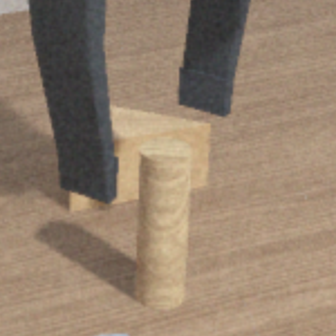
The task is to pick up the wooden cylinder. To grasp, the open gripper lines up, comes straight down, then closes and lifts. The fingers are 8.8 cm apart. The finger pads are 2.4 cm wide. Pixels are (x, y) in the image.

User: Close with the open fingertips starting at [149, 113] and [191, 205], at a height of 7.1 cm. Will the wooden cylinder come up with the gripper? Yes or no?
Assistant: Yes
